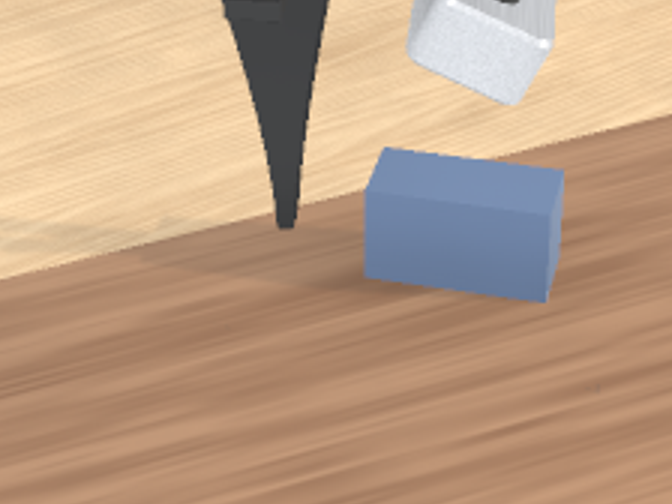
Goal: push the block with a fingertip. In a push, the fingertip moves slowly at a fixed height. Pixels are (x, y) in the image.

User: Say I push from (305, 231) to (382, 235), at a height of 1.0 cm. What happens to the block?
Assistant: It slides along with almost no turn.
